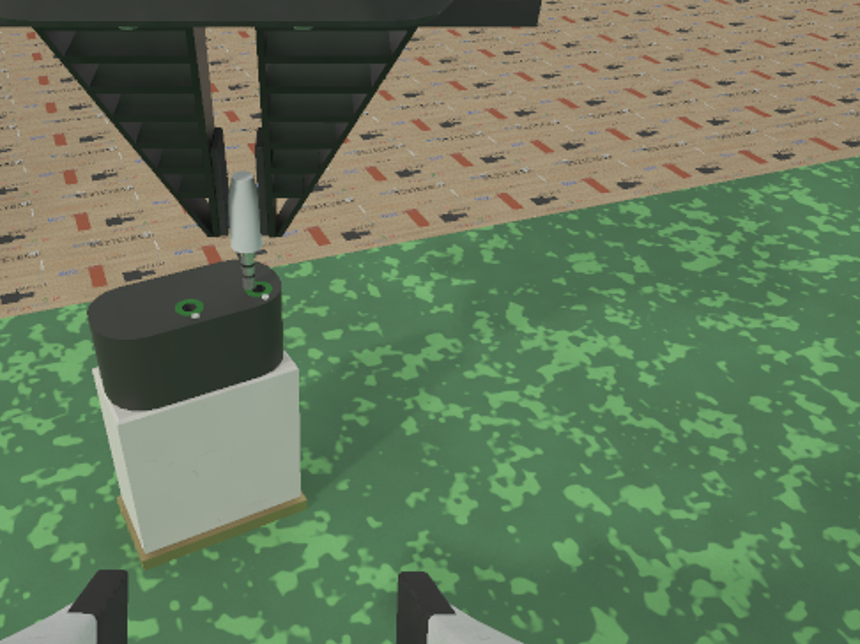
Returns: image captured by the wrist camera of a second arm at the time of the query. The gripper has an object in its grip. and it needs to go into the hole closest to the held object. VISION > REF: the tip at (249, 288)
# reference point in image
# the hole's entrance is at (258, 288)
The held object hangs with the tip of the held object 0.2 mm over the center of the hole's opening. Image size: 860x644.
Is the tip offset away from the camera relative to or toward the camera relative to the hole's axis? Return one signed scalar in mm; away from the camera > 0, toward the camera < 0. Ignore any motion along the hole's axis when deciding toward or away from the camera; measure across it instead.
0.4

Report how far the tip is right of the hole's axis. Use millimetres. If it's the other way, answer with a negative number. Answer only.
-2.6
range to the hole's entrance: 22.7 cm
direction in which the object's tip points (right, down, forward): [0.00, 0.77, 0.64]
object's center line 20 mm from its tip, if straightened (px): (245, 225)
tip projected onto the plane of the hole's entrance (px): (249, 288)
